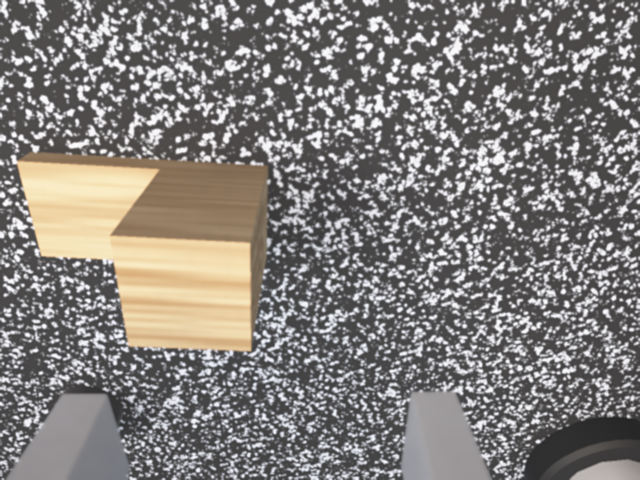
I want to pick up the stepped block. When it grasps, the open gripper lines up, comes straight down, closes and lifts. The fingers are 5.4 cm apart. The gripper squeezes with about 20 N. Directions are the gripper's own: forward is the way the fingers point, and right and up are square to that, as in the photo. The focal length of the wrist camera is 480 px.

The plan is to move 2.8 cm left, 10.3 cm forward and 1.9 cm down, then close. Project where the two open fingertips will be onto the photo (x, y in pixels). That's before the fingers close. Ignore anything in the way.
[151, 243] and [288, 243]

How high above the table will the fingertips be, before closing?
4.0 cm

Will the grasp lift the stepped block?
No

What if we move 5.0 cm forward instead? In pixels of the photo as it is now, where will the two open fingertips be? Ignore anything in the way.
[182, 281] and [376, 280]

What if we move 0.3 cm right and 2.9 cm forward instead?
[173, 332] and [398, 331]

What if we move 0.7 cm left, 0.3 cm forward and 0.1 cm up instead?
[88, 416] and [369, 414]

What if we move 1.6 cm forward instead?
[145, 370] and [393, 369]

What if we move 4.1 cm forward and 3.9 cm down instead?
[193, 403] and [371, 401]

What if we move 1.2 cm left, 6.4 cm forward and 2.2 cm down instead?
[166, 312] and [331, 312]
